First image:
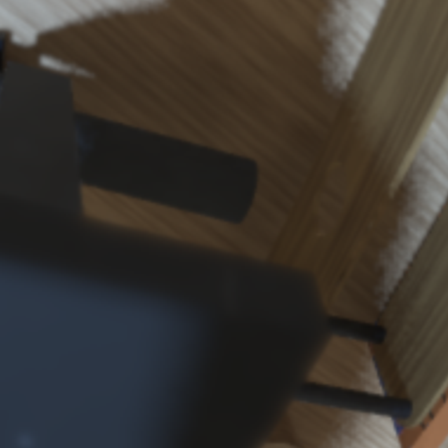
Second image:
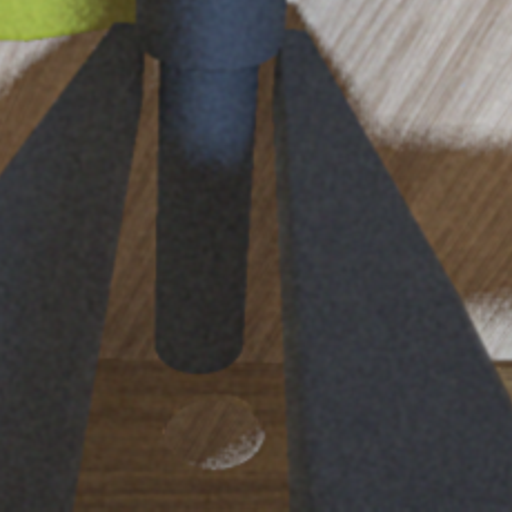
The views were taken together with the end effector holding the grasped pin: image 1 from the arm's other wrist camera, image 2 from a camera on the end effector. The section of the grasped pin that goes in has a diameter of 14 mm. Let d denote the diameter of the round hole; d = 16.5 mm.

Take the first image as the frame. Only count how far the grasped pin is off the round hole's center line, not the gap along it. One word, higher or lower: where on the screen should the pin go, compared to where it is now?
higher
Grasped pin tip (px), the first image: [244, 191]
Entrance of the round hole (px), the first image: [329, 198]
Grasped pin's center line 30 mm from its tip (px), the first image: [106, 155]
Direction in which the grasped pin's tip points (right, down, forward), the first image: [0.96, 0.26, 0.14]
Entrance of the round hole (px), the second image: [214, 429]
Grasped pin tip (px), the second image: [198, 342]
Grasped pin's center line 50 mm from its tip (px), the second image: [209, 57]
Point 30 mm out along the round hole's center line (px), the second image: [220, 279]
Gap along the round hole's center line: 18.7 mm
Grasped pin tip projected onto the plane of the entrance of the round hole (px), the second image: [195, 434]
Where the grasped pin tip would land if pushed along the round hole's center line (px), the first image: [324, 212]
